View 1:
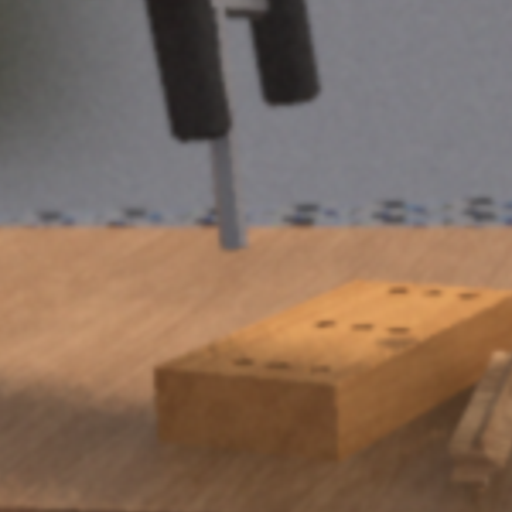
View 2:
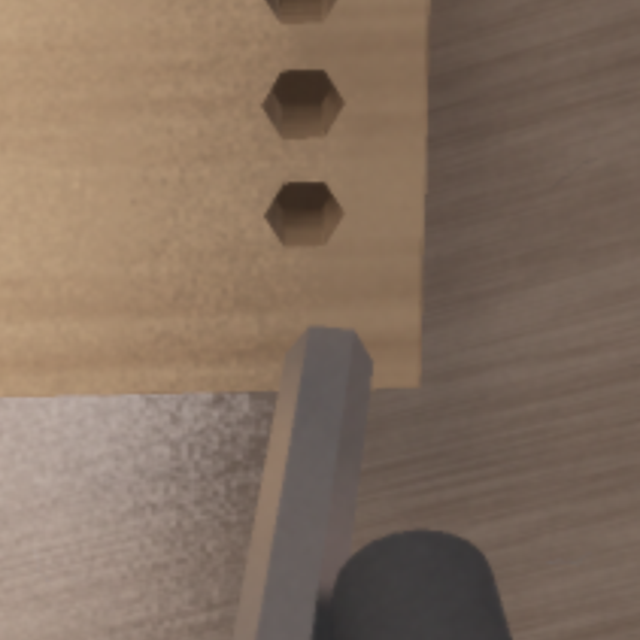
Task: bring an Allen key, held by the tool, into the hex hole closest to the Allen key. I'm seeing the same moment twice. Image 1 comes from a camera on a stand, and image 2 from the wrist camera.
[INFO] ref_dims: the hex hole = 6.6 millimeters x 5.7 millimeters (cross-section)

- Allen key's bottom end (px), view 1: [234, 250]
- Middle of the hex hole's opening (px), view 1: [241, 362]
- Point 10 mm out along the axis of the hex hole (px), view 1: [239, 316]
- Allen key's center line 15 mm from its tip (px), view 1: [227, 178]
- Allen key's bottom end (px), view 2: [330, 355]
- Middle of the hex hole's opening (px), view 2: [304, 214]
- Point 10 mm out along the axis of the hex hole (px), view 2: [307, 269]
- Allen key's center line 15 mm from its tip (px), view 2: [308, 495]
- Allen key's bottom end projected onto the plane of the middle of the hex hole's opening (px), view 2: [318, 209]
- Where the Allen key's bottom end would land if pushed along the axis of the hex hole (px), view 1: [240, 363]
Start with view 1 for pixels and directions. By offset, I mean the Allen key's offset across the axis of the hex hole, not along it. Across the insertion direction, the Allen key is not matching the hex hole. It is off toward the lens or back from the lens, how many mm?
Toward the lens, 1.2 mm.
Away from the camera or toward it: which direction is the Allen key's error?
Toward the camera.
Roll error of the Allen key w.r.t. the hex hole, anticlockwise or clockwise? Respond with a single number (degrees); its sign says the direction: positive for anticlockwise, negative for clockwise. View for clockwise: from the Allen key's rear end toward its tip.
-4
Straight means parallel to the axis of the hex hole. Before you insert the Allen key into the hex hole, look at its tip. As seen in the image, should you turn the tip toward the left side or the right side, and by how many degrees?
The left side, 3 degrees
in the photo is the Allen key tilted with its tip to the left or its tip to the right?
right
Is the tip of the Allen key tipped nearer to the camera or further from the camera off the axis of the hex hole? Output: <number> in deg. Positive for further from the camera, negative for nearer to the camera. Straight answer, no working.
-10
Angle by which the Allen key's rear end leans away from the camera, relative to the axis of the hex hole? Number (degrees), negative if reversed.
10
